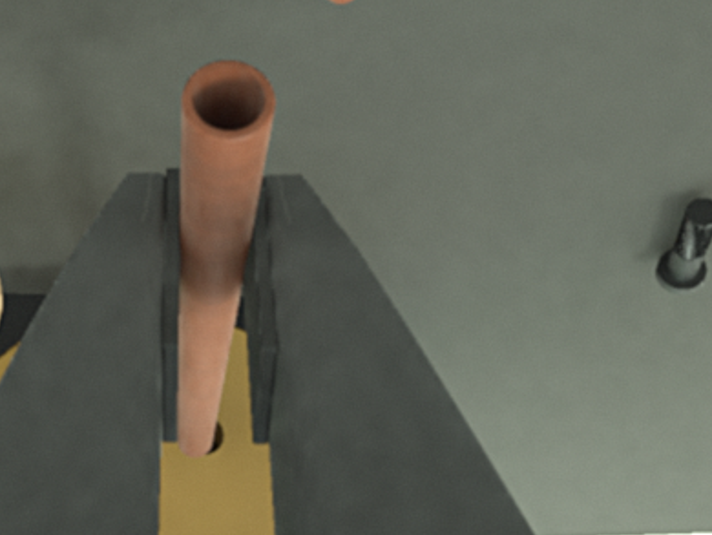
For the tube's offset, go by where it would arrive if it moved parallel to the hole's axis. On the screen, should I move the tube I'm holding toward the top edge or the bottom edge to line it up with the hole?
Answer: top
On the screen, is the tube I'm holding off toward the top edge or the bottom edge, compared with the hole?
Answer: bottom
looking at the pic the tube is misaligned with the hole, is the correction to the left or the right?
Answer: to the right
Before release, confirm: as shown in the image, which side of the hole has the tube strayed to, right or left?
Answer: Left
